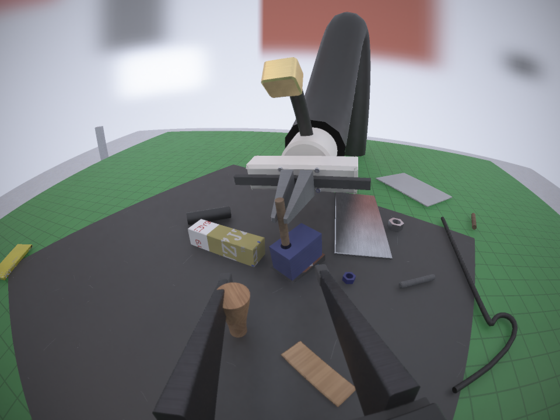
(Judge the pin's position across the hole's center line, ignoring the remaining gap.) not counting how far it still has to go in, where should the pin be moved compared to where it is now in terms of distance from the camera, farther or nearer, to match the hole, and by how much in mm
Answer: nearer, 2 mm
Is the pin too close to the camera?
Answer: No.
